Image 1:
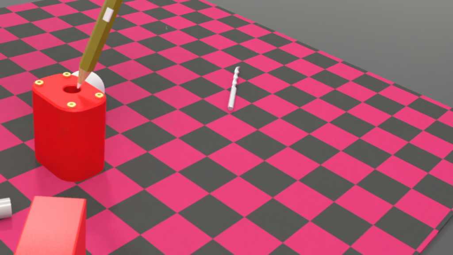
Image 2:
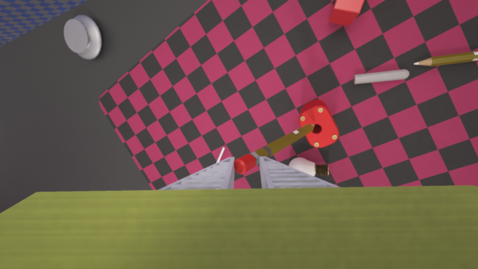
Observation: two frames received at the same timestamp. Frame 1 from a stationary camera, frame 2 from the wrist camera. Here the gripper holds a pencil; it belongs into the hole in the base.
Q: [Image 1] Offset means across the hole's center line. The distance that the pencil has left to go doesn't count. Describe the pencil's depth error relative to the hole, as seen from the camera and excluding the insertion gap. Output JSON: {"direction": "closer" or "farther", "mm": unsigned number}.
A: {"direction": "closer", "mm": 4}

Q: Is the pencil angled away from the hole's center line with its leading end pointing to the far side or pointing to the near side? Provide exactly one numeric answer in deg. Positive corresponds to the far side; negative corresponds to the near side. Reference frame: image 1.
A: -1.4

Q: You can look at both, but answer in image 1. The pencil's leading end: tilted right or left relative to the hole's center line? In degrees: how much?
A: Left, 19.3 deg
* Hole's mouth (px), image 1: (72, 88)
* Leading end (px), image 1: (77, 87)
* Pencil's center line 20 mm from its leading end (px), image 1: (91, 53)
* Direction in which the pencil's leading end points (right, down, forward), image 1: [-0.45, 0.81, 0.38]
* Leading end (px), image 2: (313, 125)
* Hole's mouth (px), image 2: (316, 129)
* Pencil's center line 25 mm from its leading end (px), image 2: (303, 131)
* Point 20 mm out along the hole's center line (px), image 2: (316, 135)
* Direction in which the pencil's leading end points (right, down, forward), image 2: [0.60, -0.22, 0.76]
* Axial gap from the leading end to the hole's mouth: 3 mm
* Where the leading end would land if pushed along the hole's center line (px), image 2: (313, 124)
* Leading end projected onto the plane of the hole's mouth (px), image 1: (77, 92)
